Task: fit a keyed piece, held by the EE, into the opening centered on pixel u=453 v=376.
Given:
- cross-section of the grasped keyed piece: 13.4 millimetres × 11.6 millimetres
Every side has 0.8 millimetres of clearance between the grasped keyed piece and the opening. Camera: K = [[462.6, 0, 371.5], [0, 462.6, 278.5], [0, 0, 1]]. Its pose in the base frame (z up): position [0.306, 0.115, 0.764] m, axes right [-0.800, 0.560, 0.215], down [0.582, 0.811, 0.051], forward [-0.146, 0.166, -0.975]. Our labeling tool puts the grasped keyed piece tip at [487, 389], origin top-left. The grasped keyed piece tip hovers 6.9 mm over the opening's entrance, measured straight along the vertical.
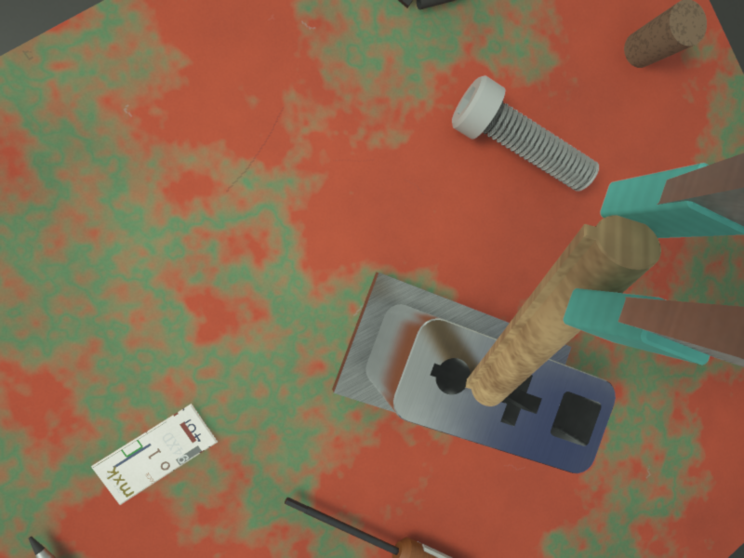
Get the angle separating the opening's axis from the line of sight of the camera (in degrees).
27°
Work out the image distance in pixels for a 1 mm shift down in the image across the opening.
2.8
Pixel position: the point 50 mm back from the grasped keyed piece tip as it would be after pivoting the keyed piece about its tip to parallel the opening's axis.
[583, 449]
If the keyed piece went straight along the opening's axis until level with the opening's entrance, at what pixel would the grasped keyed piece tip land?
[478, 384]
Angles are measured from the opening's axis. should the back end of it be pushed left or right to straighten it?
right
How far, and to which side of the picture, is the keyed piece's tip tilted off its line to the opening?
7° to the right
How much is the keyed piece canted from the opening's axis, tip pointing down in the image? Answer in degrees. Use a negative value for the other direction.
33
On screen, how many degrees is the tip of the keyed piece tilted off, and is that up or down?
33°, down
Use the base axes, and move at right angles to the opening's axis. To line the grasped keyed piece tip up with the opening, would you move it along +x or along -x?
+x
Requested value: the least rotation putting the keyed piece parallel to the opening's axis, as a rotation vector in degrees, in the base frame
[-31, 12, 0]
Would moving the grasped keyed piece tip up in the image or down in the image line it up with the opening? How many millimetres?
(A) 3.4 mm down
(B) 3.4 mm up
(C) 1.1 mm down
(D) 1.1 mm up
B
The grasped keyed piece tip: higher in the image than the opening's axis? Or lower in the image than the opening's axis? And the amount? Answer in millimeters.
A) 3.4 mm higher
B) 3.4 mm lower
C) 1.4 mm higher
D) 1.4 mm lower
B
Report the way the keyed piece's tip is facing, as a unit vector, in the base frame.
[0.21, 0.52, -0.83]
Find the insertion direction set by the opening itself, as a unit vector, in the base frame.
[0.00, 0.00, -1.00]
